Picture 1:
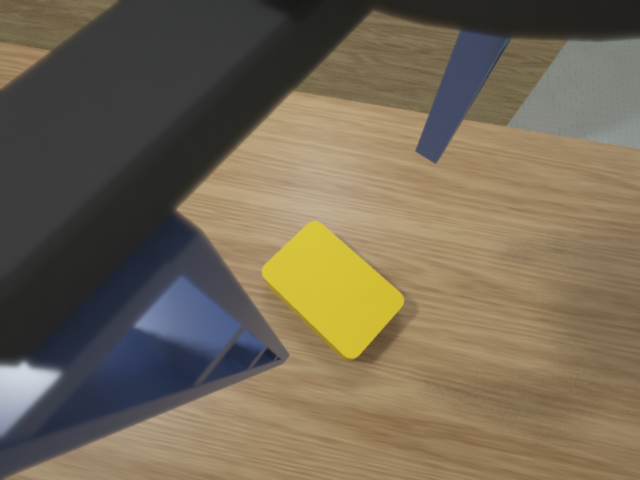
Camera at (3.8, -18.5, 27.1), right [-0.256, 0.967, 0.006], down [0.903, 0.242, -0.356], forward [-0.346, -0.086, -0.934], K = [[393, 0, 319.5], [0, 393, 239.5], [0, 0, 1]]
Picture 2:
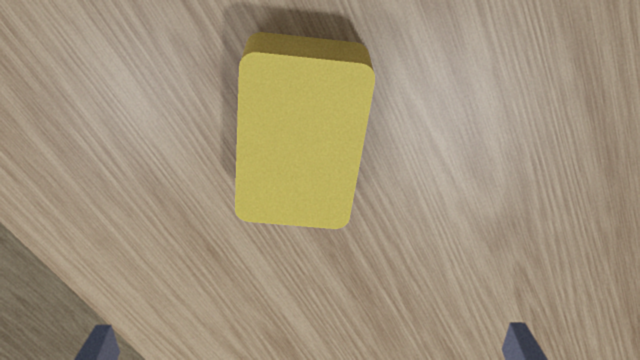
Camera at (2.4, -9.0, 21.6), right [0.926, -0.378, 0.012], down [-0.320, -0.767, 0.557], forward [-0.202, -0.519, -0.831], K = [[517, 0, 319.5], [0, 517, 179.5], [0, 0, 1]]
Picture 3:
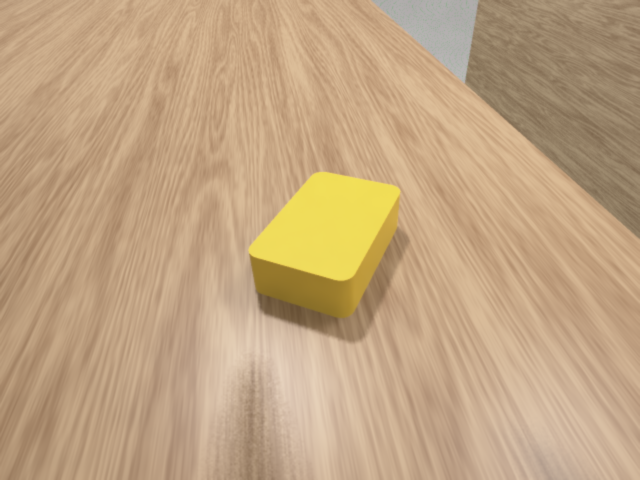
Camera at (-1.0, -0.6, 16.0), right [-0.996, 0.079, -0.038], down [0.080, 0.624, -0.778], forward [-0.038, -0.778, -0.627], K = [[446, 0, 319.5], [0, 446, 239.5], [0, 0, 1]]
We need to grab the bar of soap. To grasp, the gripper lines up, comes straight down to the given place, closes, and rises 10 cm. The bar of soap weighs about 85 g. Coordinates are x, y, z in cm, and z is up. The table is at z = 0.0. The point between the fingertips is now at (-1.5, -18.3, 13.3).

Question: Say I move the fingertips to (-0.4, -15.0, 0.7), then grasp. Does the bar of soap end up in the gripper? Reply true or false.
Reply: false

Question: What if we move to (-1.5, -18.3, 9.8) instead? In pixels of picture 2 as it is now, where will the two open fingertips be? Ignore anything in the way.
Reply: (153, 244) and (469, 243)

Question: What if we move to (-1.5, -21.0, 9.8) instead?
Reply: (198, 302) and (488, 301)

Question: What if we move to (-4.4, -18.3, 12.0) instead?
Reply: (43, 325) and (387, 323)

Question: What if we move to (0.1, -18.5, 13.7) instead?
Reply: (173, 339) and (579, 337)

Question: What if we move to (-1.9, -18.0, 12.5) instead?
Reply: (104, 310) and (477, 308)
